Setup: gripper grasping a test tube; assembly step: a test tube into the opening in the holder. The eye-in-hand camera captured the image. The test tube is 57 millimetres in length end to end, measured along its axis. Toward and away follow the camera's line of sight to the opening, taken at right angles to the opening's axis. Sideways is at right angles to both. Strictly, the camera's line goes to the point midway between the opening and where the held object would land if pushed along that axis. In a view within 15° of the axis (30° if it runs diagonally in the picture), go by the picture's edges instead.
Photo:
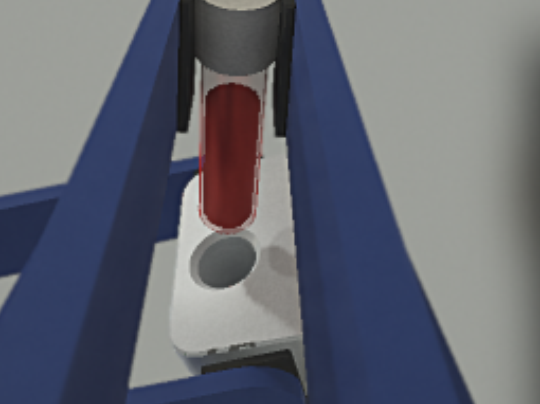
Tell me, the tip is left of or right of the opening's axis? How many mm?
Right, 4.9 mm

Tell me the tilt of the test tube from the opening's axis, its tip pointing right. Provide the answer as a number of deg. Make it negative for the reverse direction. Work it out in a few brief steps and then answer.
Tip at (227, 213)
50 mm back along its center line: (237, 20)
If it were straight, that would be at (133, 32)
The difference has a component of 96.0 px right
At about 5.77 px/mm, that's 96.0 / 5.77 = 16.6 mm
Its tail end leans asin(16.6 / 50) = 19° that way, so its tip points left
=> -19
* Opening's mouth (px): (224, 257)
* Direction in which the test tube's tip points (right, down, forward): [-0.05, 0.78, 0.62]
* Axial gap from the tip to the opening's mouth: 9.5 mm
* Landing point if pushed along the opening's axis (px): (241, 241)
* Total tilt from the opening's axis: 21 degrees
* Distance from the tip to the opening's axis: 5.2 mm
